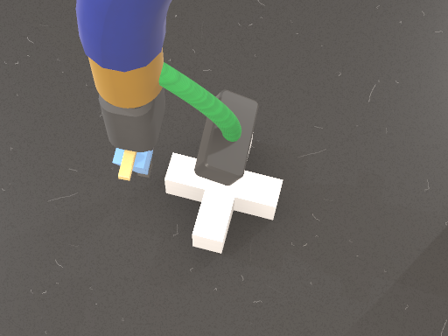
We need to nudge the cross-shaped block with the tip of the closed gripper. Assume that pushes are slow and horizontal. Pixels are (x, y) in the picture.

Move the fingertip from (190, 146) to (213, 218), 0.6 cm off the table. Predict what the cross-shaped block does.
It slides, and turns counterclockwise by about 45° (seen from above).
